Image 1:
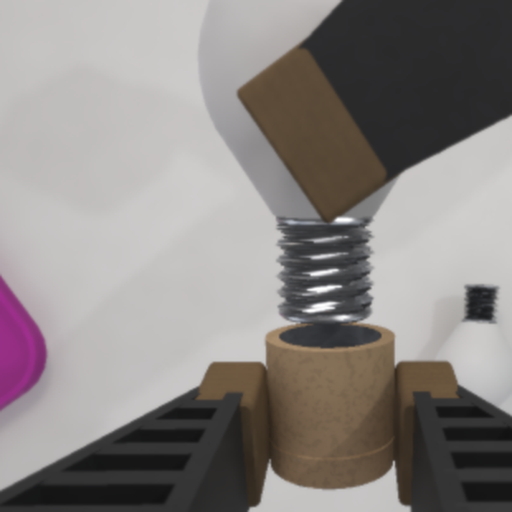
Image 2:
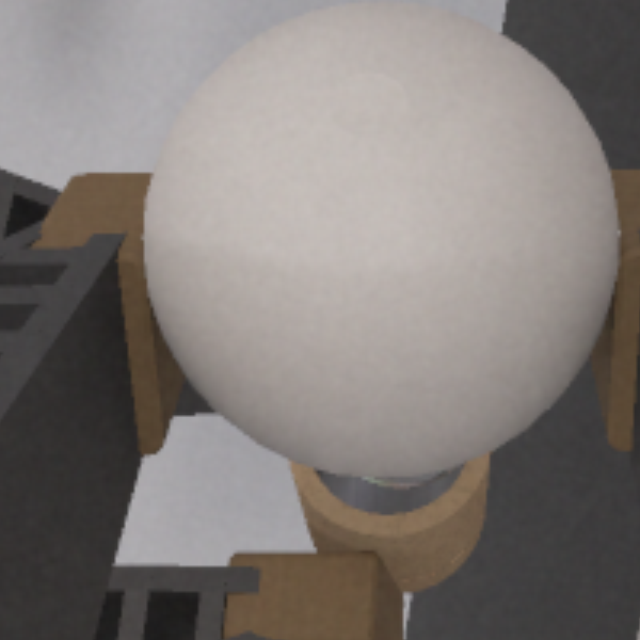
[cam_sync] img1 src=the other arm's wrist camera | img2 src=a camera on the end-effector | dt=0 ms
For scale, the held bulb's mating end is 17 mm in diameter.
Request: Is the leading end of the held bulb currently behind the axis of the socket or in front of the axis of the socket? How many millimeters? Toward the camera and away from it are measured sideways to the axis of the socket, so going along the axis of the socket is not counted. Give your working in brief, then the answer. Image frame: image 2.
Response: Image 2: leading end at (402, 416), socket at (389, 434)
Image 1: leading end at (325, 314), socket at (330, 335)
Let g be the gap along the axis, d the offset away from image 2's camera, and s the offset to the right in image 2
s ≈ 1.6 mm
In image 2 it looks 1.8 mm out along the axis: 0.36 g + 0.93 d - 0.01 s = 1.8
In image 1 it looks 3.6 mm out along the axis: 0.97 g - 0.02 d + 0.23 s = 3.6
Solving: g = 3.3 mm, d = 0.7 mm
So: 0.7 mm behind
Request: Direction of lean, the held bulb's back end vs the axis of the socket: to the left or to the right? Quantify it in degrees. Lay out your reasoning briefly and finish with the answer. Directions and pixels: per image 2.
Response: Leading end at (402, 416)
50 mm back along its center line: (375, 166)
If it were straight, that would be at (387, 164)
The difference has a component of 12.0 px to the left
At about 13.46 px/mm, that's 12.0 / 13.46 = 0.9 mm
Its back end leans asin(0.9 / 50) = 1° that way, so its leading end points to the right
So: 1° left
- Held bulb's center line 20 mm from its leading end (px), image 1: (324, 196)
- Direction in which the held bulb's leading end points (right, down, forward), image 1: [0.00, 0.96, 0.29]
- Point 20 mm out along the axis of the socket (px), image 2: (382, 358)
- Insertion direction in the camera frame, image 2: [-0.01, 0.52, 0.85]
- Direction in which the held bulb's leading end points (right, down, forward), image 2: [0.01, 0.52, 0.85]
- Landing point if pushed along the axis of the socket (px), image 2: (403, 428)
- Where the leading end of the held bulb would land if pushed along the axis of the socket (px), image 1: (326, 333)
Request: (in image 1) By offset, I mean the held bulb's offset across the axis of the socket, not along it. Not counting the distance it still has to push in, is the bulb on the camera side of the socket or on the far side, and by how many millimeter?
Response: On the far side, 1.6 mm.
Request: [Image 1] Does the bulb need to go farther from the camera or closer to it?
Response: Closer to the camera, by 1.6 mm.
